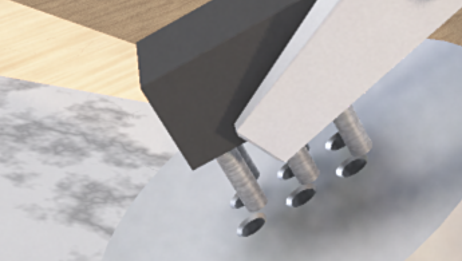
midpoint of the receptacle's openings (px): [296, 181]
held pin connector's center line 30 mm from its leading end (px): [236, 46]
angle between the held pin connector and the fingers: 65°
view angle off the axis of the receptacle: 61°
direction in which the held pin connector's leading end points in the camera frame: [0.47, 0.77, 0.43]
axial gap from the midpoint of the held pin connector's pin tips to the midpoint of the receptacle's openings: 2.2 mm
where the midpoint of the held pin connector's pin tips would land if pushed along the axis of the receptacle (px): [309, 172]
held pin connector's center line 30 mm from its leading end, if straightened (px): [229, 52]
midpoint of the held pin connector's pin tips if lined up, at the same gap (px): [291, 173]
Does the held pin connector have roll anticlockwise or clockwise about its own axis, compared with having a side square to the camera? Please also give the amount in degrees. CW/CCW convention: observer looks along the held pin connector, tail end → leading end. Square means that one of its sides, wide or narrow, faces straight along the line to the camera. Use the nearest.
clockwise, 4°
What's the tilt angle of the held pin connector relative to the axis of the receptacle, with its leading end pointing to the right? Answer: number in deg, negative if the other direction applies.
-3
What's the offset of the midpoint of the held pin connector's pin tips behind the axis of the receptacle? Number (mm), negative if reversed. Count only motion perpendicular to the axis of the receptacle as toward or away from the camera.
0.3
